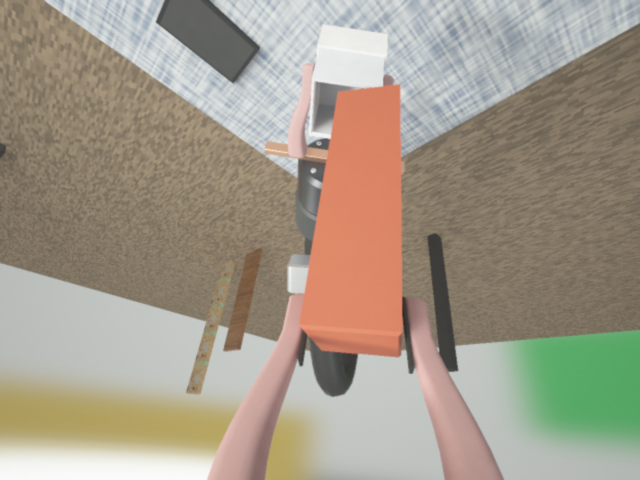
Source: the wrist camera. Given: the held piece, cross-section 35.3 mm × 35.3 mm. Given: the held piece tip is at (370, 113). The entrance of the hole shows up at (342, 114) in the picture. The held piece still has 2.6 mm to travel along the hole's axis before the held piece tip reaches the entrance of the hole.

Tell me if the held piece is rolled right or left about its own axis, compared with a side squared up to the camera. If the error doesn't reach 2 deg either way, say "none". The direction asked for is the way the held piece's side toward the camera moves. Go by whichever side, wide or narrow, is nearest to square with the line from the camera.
left
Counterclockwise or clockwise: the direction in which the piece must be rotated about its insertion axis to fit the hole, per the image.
clockwise
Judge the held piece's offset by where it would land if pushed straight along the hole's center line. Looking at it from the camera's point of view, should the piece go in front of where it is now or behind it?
behind
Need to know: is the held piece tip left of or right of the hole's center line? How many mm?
17.7 mm right
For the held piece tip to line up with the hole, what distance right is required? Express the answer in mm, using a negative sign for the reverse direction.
-17.7
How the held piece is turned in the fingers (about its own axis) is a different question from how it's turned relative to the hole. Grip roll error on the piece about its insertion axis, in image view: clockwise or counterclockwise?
counterclockwise
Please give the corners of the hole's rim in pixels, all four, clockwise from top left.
(315, 82), (377, 91), (364, 141), (312, 133)
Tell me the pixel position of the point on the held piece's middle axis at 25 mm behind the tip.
(368, 140)
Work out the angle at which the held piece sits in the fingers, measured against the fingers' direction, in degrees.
17
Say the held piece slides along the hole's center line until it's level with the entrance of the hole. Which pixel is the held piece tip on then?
(370, 110)
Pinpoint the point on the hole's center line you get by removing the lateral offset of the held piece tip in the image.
(342, 116)
